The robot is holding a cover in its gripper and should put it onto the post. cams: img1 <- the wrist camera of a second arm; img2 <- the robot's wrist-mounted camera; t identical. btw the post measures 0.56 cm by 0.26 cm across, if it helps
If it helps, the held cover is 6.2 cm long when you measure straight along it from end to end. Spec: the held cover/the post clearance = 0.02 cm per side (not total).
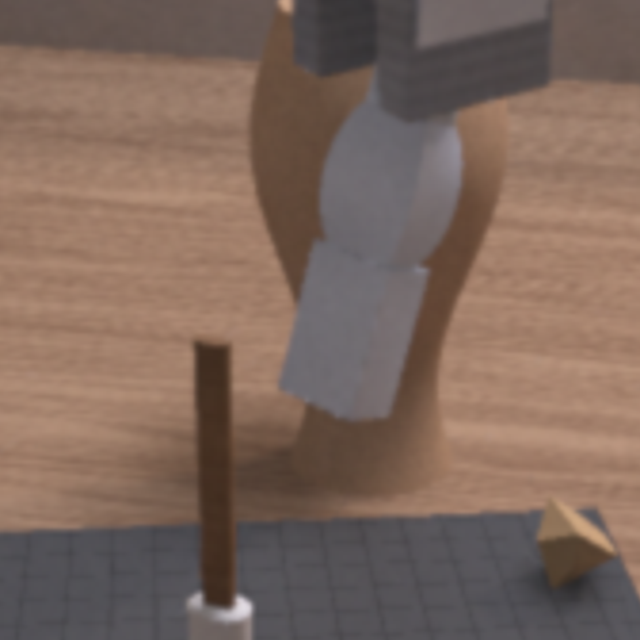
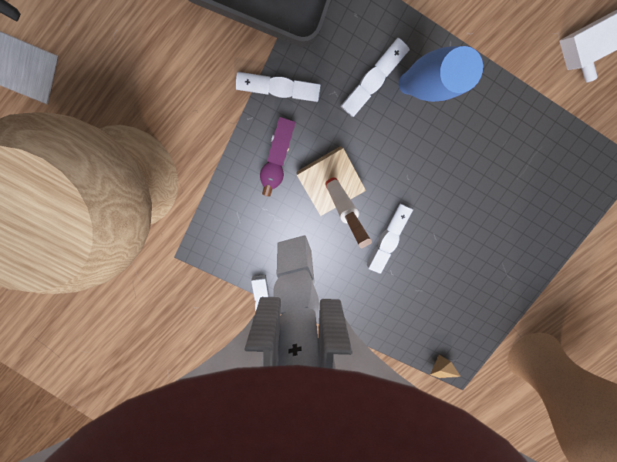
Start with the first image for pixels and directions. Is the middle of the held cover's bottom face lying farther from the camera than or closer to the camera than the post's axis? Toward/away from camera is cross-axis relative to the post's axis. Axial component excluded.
Closer
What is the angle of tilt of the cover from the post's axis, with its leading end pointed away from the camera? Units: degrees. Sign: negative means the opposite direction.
-10
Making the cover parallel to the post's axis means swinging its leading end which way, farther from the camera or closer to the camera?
Farther
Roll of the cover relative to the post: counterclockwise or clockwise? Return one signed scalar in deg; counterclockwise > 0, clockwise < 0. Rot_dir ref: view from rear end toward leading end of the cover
-13
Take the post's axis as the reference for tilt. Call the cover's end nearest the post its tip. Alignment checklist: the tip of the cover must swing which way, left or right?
right
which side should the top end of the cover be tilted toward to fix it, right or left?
left
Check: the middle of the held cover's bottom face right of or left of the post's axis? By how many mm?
Right, 16.2 mm
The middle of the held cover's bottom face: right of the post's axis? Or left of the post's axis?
Right
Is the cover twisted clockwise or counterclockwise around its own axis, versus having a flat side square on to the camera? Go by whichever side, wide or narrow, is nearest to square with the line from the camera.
Clockwise
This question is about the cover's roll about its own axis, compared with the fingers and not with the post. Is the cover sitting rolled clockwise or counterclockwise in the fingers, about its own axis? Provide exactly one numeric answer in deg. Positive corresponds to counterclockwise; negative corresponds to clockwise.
18
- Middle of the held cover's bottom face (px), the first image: [332, 403]
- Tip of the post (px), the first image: [212, 339]
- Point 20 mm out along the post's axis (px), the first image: [208, 202]
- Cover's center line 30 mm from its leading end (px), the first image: [394, 173]
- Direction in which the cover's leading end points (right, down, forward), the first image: [-0.26, 0.92, 0.30]
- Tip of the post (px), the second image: [365, 243]
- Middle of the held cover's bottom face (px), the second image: [294, 246]
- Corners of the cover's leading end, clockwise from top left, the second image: [276, 242], [305, 234], [311, 251], [284, 258]
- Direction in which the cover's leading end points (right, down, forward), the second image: [-0.05, -0.58, 0.81]
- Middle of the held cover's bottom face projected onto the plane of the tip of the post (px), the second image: [294, 245]
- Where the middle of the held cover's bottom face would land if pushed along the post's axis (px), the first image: [332, 415]
